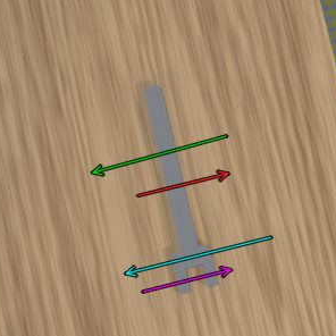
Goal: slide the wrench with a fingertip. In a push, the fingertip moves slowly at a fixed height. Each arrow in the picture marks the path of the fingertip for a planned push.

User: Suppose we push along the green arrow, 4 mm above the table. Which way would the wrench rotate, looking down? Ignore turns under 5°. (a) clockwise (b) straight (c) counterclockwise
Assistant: c
